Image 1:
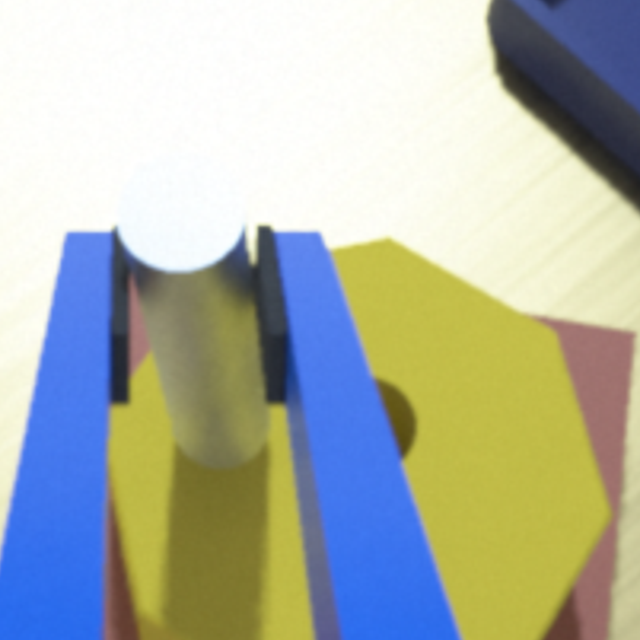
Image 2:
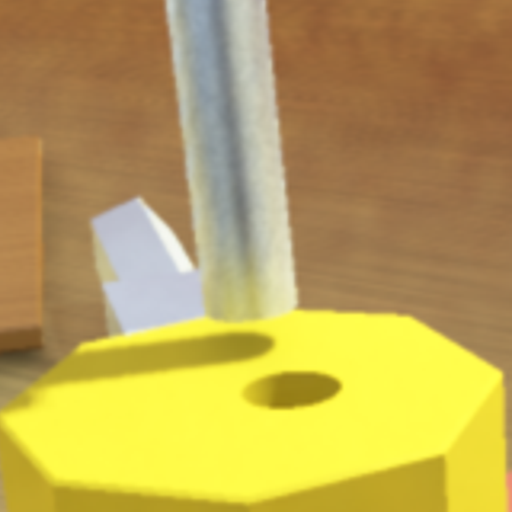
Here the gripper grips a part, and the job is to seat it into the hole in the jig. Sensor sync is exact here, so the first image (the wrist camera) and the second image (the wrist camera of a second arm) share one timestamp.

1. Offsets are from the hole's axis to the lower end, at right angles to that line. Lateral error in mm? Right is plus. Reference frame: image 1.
-14.4 mm
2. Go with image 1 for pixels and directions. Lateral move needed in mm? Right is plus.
14.4 mm
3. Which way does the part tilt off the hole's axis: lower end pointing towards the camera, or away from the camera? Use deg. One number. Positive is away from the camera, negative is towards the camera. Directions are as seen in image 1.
+1
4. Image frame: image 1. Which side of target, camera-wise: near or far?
Near.
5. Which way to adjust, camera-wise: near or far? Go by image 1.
Far.
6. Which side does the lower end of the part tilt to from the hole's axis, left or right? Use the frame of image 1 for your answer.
right
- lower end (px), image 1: [221, 420]
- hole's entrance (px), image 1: [366, 424]
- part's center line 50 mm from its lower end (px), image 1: [183, 221]
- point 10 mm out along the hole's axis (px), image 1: [373, 391]
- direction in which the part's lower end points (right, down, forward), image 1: [0.10, 0.44, 0.89]
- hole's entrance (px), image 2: [291, 389]
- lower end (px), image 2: [250, 308]
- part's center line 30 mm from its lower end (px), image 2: [218, 23]
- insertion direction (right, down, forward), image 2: [0.09, 0.90, 0.44]
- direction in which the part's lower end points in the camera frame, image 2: [0.12, 0.92, 0.38]
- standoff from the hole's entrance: 3.9 mm
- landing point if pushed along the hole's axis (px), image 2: [253, 343]
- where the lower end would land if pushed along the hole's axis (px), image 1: [221, 432]
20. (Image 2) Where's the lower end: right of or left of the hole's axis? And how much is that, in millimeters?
left, 3.5 mm
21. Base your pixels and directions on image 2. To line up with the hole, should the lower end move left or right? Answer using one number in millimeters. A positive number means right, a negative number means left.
+3.5
